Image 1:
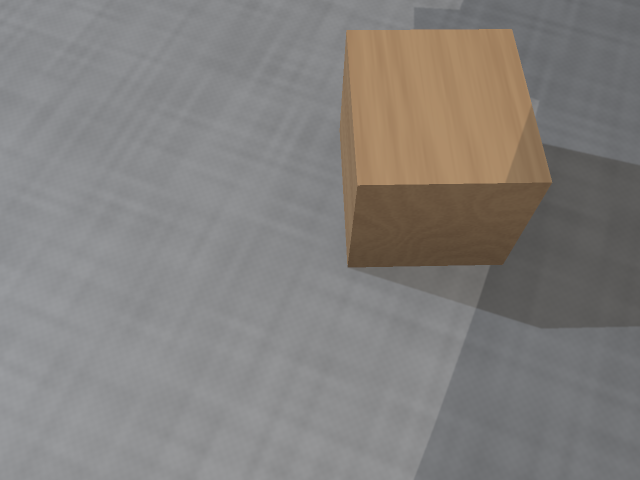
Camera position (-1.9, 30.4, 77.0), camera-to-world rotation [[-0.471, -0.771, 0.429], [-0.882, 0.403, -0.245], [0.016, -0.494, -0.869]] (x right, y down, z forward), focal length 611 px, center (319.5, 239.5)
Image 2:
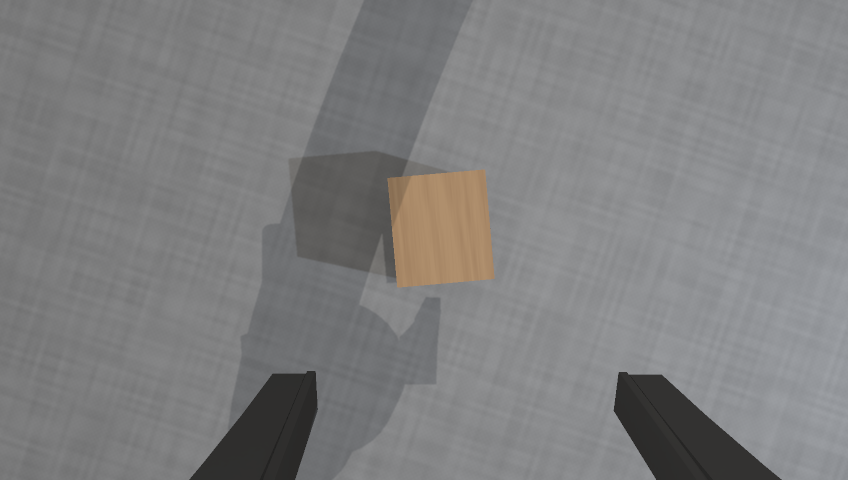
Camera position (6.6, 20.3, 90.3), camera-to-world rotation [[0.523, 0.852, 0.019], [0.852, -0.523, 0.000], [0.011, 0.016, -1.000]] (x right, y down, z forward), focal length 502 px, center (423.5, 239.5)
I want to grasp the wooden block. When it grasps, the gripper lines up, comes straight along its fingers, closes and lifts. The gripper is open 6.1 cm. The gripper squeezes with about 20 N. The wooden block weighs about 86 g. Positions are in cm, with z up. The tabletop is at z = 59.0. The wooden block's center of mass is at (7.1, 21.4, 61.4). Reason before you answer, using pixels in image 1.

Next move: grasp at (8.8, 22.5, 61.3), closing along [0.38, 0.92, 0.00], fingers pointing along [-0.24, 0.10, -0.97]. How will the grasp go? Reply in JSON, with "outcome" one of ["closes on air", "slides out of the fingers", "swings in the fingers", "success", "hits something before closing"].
Open fingertips: (278, 135) and (462, 123)
Their height above the table: 2.3 cm
Way in: a finger hits the wooden block at (475, 45).
Answer: {"outcome": "hits something before closing"}
